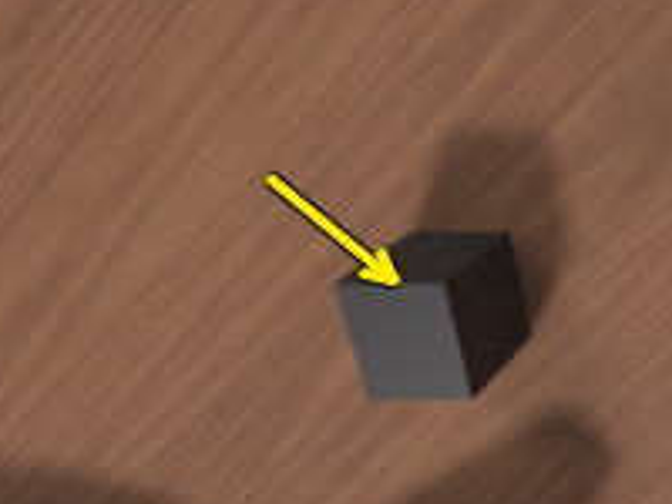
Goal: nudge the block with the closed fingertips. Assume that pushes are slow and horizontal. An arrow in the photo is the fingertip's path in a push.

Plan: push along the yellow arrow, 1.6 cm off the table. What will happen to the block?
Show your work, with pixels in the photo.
The push goes from (271, 180) to (393, 279).
In the photo, it goes mostly right.
The center of mass is at (441, 312). Projected to the push's height, it's at (436, 316).
The push's line passes through the center of mass.
Pushing right, through the center of mass, slides it with almost no turn.
Answer: It slides along with almost no turn.
